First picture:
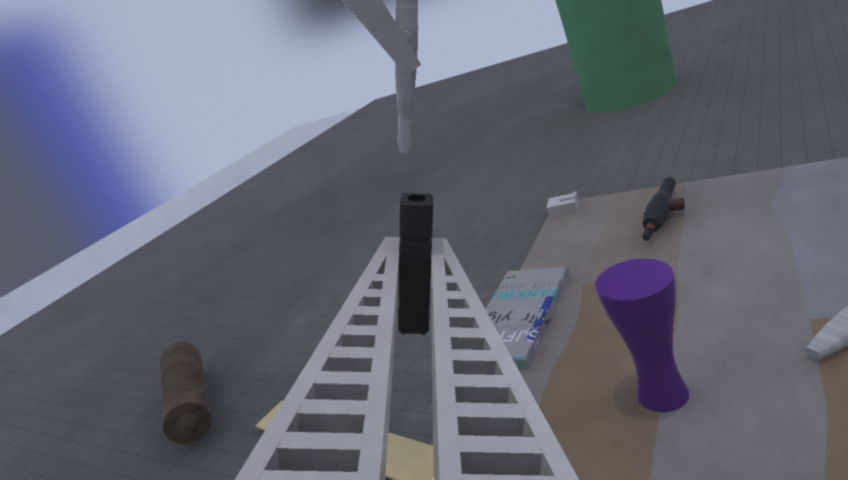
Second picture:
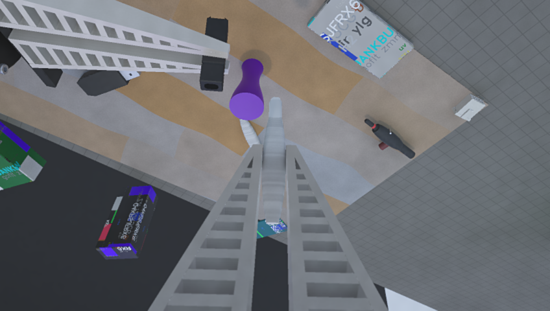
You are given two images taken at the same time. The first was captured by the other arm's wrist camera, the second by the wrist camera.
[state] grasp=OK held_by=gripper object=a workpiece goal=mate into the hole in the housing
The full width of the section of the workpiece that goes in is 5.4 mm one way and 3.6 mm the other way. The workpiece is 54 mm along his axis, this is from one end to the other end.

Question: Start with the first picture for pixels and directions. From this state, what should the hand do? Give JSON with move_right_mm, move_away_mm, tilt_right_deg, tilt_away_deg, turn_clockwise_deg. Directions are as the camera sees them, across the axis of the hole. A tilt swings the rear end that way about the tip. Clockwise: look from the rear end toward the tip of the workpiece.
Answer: {"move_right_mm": 3.7, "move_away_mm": -28.3, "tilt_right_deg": 0, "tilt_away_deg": 0, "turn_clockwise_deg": 5}
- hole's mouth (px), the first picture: [416, 198]
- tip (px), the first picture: [403, 151]
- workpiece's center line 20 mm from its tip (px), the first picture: [405, 80]
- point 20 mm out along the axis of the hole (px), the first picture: [418, 116]
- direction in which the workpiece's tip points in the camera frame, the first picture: [-0.03, 0.94, 0.34]
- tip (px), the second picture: [275, 98]
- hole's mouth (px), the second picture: [211, 86]
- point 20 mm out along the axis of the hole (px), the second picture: [207, 127]
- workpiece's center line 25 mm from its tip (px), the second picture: [274, 151]
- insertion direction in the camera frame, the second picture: [0.02, -0.93, 0.38]
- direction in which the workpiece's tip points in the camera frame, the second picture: [0.02, -0.93, 0.38]
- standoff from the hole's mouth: 6 mm
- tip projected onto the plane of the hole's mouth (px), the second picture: [276, 86]
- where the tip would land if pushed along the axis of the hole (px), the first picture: [403, 171]
